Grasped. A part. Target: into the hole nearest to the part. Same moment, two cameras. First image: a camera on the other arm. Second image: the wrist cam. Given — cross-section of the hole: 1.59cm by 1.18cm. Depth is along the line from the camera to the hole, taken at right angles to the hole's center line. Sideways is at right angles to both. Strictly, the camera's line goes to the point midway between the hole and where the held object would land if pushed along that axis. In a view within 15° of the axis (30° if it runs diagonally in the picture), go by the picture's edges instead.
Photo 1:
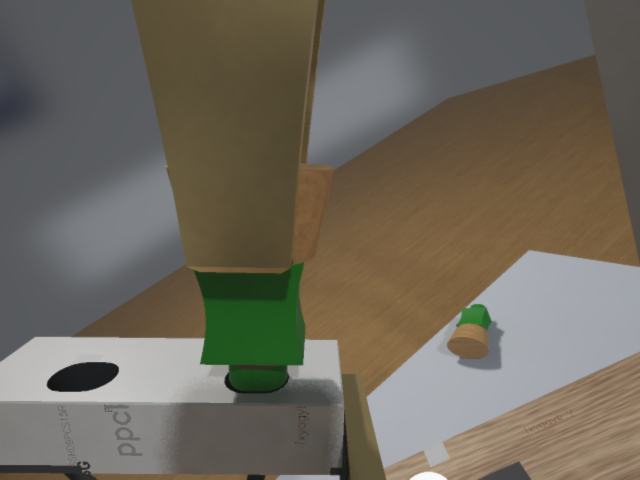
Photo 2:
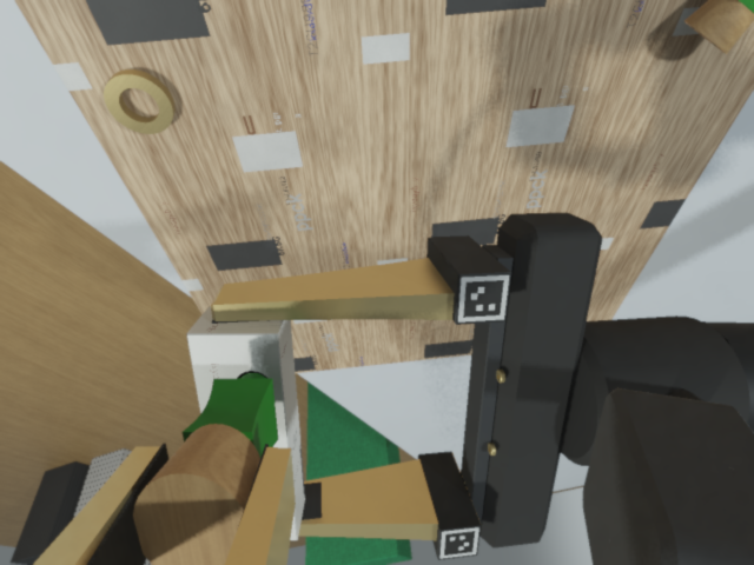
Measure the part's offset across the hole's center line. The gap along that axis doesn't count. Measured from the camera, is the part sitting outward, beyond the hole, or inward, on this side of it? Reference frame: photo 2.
Inward
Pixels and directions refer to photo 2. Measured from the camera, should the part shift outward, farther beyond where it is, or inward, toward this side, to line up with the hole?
Outward
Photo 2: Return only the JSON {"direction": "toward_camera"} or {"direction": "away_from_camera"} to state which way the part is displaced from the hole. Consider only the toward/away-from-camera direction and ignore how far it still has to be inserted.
{"direction": "toward_camera"}
